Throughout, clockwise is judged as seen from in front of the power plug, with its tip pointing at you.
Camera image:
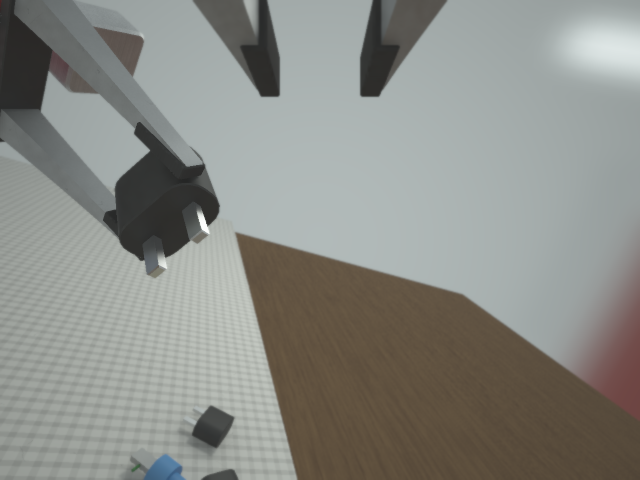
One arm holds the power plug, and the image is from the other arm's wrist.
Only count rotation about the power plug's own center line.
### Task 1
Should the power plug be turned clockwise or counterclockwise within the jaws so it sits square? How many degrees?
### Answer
Counterclockwise, 25.1 degrees

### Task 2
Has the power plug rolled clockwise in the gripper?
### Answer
Yes
